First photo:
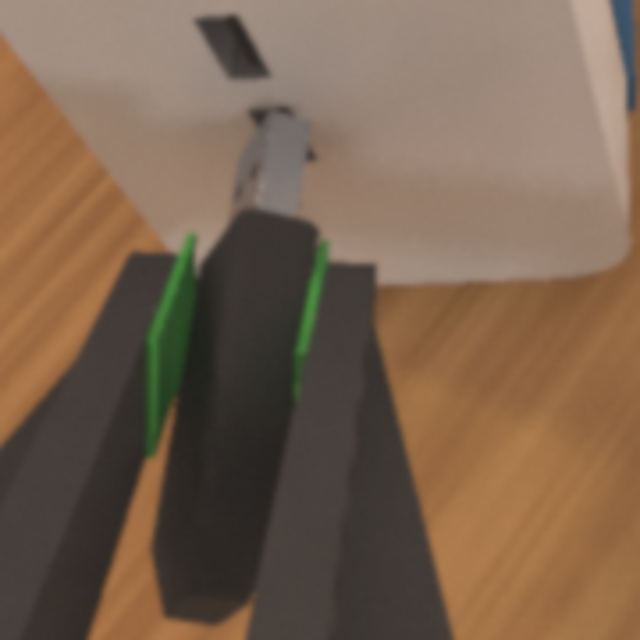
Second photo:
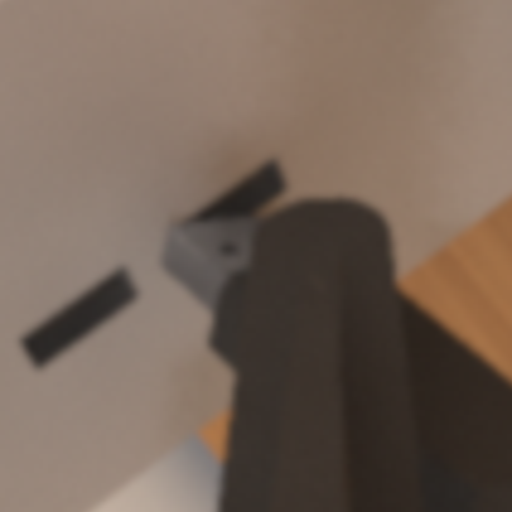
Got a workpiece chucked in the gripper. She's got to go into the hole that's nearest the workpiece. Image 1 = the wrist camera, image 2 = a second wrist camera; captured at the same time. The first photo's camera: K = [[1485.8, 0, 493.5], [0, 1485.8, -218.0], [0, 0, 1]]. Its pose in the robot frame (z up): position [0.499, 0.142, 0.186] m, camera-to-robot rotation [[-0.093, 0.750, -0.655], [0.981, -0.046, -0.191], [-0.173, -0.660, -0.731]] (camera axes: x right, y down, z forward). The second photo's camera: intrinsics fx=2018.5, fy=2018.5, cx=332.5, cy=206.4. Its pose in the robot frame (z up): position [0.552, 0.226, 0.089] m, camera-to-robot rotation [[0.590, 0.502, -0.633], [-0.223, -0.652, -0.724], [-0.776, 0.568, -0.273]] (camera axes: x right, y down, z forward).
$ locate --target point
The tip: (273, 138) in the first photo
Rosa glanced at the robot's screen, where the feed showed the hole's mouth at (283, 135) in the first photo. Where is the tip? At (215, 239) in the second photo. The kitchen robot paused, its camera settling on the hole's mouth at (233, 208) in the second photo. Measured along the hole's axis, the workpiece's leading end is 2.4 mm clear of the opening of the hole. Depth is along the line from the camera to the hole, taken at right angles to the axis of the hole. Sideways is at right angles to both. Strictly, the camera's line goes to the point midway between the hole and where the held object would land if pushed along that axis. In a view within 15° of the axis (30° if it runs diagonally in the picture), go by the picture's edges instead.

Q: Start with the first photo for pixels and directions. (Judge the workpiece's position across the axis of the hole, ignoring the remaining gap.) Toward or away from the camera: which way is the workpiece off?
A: Toward the camera
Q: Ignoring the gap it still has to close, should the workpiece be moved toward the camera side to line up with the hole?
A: No
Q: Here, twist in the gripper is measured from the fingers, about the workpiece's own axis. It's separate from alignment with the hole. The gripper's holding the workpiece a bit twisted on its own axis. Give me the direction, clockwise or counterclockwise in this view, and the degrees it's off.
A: Clockwise, 22°
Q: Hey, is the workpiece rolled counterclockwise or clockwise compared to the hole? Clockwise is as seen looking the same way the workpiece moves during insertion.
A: Clockwise
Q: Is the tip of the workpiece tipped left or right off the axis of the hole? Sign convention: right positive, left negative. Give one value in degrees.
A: 0
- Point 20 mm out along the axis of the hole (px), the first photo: (258, 311)
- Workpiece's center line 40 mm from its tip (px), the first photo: (215, 537)
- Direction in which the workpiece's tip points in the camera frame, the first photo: [0.03, -0.75, 0.66]
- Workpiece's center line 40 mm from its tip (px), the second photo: (473, 467)
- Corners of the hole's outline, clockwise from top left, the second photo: (174, 227), (275, 155), (289, 189), (190, 261)
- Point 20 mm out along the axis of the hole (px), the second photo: (352, 309)
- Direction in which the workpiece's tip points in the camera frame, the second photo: [-0.57, -0.46, 0.68]
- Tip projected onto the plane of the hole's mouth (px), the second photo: (202, 227)
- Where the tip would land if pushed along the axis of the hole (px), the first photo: (276, 119)
